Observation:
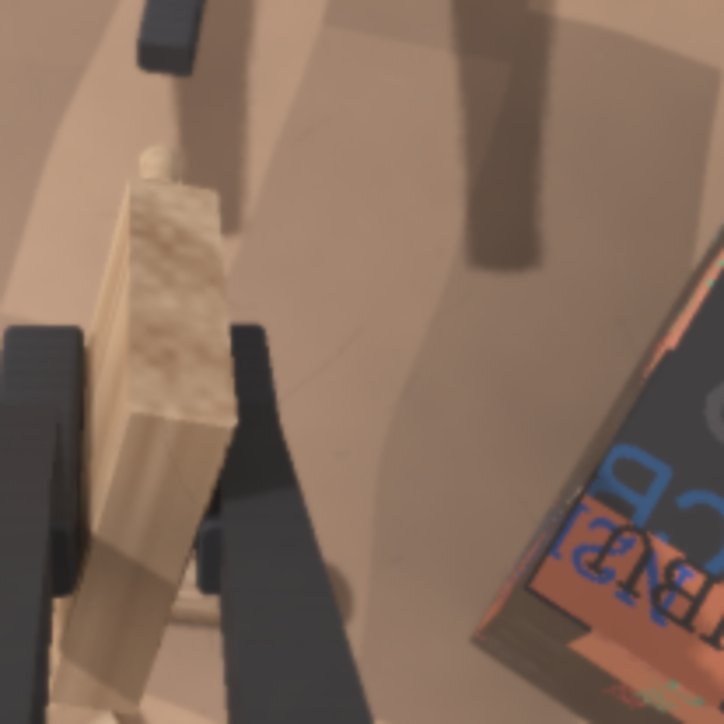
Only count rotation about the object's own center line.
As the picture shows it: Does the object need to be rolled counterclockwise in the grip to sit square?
Yes
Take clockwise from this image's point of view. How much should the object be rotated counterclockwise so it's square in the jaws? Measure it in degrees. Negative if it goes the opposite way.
13
